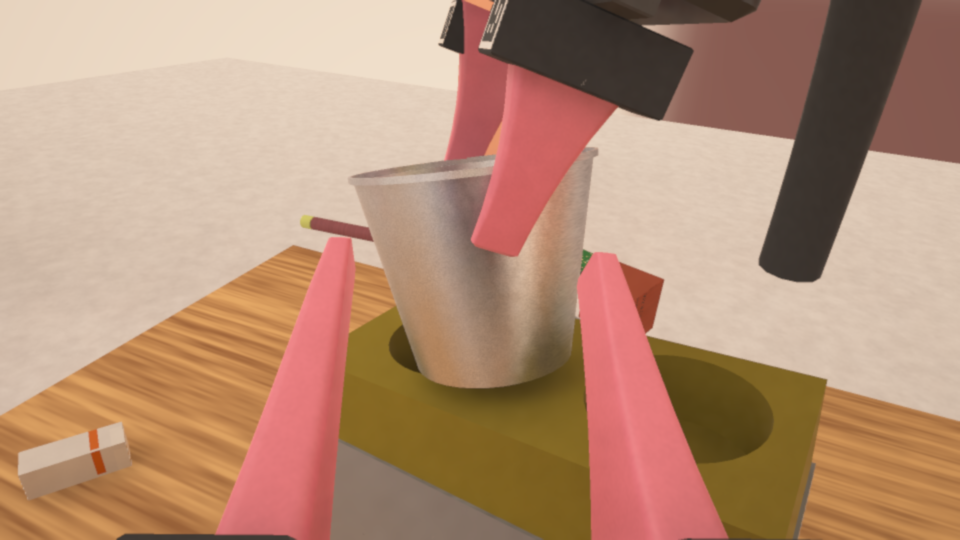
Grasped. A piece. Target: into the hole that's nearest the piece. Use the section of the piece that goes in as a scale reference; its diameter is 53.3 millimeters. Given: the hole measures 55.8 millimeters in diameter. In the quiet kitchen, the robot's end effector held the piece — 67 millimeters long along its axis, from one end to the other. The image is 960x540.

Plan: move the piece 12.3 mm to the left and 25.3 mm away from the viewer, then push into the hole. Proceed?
No. Swing the piece's back end 2° to the right and 10° toward the viewer, pivoting on its leading end. Then make that move, and guide it straight in.
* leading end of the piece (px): [494, 354]
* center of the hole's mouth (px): [459, 337]
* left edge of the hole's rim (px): [389, 342]
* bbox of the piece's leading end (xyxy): [418, 328, 570, 388]
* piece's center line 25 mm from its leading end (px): [486, 285]
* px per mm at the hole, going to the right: 2.5
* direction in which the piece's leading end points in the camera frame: [0.11, 0.97, 0.22]
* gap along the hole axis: 6.2 mm
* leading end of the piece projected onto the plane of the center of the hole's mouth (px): [495, 369]
